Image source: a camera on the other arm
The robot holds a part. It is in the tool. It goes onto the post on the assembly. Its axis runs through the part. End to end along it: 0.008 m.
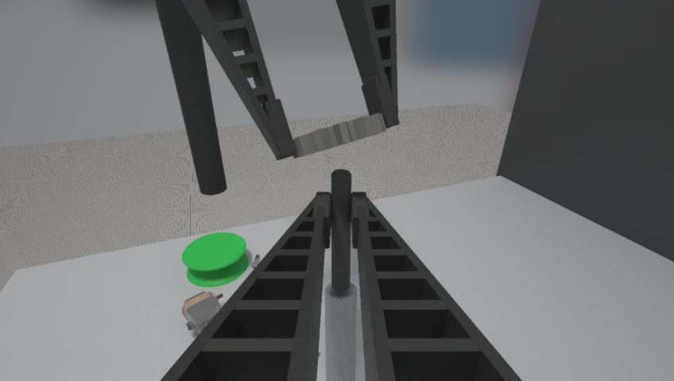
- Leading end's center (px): x=340, y=145
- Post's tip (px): x=341, y=170
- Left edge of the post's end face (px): x=334, y=170
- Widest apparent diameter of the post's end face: 14 px
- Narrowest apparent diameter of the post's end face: 3 px
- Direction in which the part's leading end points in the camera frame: [0.28, 0.95, 0.14]
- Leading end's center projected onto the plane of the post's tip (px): x=339, y=168
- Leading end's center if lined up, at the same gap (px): x=341, y=146
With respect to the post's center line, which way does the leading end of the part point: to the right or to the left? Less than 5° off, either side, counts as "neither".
Right
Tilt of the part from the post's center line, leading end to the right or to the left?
Right
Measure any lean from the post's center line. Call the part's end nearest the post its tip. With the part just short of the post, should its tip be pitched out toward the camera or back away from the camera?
Back away from the camera
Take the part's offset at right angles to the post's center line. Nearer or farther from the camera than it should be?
farther
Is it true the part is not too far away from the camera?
No
